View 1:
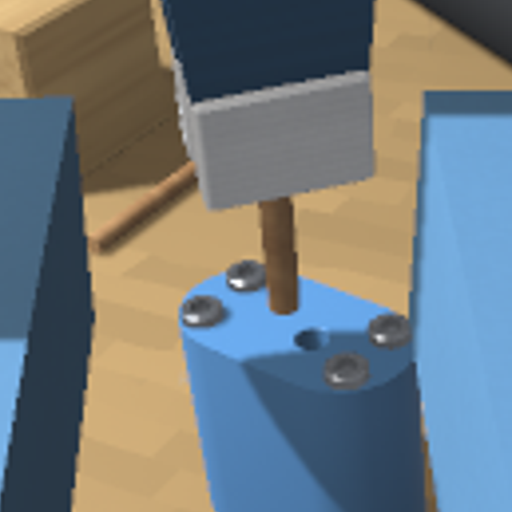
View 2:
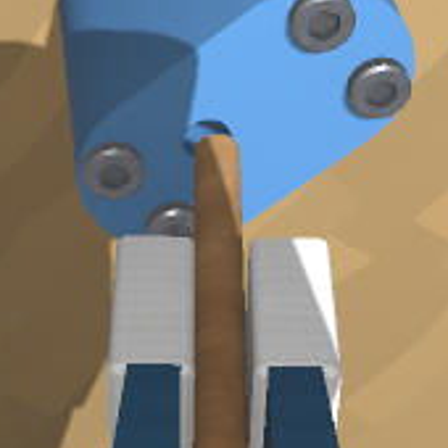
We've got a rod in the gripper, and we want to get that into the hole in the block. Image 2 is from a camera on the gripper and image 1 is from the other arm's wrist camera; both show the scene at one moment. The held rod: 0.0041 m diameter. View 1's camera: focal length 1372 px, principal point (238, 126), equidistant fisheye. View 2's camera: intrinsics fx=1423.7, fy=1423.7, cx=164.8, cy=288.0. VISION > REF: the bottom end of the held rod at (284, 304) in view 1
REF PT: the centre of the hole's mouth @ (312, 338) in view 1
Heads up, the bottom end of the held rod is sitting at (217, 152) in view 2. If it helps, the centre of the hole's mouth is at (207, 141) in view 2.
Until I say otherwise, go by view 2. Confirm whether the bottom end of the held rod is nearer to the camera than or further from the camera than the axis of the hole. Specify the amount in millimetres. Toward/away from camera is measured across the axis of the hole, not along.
nearer, 3 mm
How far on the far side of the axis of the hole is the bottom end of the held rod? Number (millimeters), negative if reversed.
-3
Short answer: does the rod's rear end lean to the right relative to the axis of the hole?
no
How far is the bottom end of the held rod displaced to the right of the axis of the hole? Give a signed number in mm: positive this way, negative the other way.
1
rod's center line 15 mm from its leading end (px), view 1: (276, 215)
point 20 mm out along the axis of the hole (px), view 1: (298, 211)
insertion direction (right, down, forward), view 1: [0.12, 0.87, 0.48]
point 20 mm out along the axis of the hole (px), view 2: (238, 274)
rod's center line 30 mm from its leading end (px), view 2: (219, 385)
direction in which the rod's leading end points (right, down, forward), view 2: [0.02, -0.65, 0.76]
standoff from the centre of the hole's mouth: 6 mm
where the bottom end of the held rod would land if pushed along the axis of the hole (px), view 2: (207, 113)
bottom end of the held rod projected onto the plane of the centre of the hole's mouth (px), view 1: (289, 343)
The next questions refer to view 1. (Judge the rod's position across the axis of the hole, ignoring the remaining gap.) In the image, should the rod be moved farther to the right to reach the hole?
Yes
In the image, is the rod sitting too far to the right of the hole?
No
